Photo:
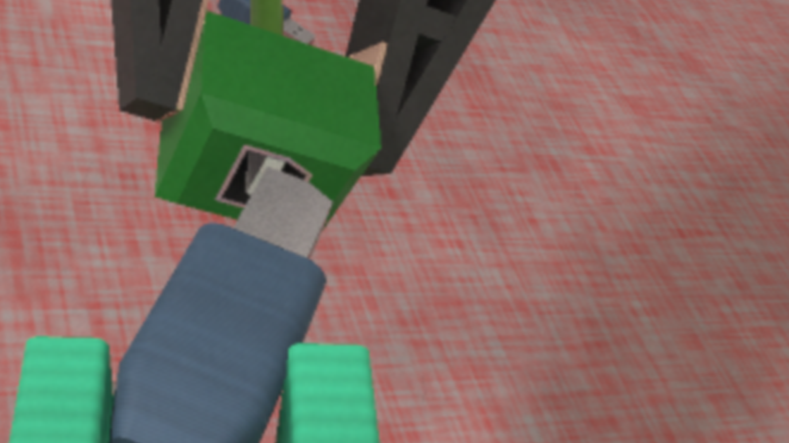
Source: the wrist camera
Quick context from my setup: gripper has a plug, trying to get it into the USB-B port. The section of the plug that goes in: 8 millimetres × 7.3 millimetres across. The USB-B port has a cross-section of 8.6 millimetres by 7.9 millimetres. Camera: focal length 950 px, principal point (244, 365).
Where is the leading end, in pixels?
(293, 207)

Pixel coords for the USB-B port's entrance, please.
(265, 183)

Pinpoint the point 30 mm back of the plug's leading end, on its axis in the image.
(182, 426)

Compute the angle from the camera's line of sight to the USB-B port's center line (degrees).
47 degrees

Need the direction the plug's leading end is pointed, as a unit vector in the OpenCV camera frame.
[0.34, -0.71, 0.62]

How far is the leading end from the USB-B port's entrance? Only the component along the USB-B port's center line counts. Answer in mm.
10.8 mm

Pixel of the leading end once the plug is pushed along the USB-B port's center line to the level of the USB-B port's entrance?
(292, 132)

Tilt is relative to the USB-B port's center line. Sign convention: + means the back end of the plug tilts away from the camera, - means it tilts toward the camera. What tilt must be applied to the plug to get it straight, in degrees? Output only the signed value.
+9

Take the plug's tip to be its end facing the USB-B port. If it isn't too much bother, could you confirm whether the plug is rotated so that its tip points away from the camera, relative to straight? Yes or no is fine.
Yes

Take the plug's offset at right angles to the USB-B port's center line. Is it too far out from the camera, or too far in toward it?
Too far in toward the camera, 8.0 mm.

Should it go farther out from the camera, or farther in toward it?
Farther out from the camera, 8.0 mm.

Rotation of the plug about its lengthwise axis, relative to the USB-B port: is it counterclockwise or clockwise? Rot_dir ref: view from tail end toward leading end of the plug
Counterclockwise

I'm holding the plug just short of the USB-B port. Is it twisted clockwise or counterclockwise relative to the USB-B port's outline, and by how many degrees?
Counterclockwise, 11 degrees.

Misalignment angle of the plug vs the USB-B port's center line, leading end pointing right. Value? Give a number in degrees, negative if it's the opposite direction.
+18

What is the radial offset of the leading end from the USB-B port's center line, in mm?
8.5 mm
